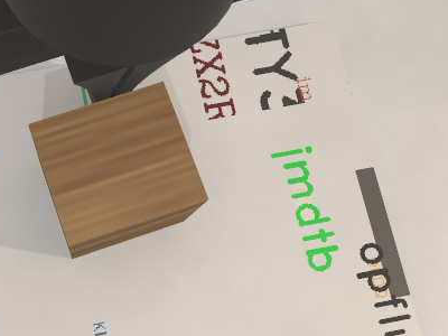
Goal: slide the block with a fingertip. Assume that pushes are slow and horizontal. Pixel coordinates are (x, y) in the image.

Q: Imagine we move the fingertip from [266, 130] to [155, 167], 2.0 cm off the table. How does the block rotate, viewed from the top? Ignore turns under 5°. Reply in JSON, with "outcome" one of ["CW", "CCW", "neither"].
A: {"outcome": "neither"}
